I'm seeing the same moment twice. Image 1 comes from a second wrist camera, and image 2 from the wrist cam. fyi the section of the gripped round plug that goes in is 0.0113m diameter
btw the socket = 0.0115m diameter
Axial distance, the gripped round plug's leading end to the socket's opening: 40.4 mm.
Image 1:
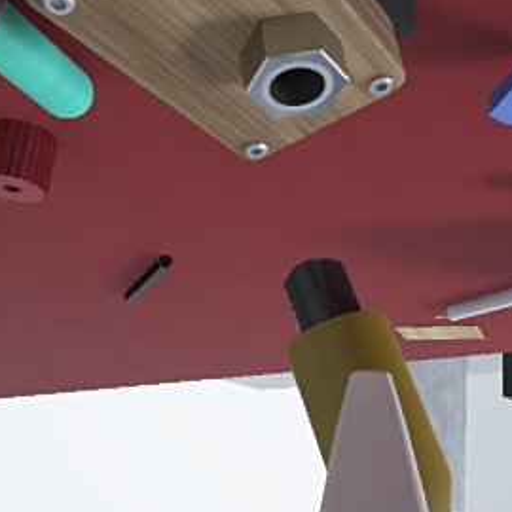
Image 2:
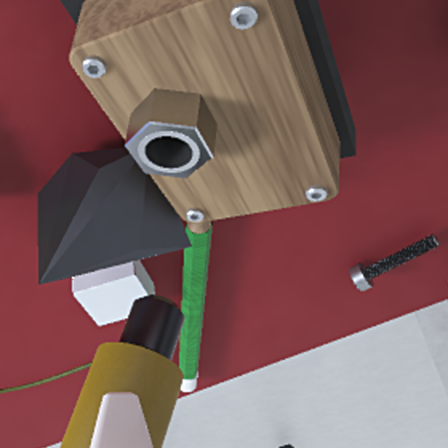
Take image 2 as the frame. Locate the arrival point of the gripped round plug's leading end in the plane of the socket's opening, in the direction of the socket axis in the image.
(182, 152)

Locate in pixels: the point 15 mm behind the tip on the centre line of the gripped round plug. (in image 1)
(339, 343)

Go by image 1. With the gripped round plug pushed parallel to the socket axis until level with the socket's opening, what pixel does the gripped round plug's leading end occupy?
(281, 91)

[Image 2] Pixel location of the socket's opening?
(168, 152)

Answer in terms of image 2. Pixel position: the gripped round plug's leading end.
(161, 304)

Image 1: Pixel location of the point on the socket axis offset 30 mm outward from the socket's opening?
(320, 214)

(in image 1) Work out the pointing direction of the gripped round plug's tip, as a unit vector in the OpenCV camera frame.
[-0.33, -0.85, 0.42]

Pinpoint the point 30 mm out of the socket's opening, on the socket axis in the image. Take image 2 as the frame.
(151, 261)

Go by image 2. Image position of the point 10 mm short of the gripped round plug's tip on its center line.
(146, 346)

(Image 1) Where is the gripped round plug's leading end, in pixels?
(311, 269)

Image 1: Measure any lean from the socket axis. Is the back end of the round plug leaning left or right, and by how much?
Right, 10°

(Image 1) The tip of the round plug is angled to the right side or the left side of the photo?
It is angled to the left side.

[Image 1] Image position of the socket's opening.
(297, 87)

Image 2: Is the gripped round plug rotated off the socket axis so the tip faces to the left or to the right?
right

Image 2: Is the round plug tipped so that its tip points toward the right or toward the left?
Its tip points toward the right.
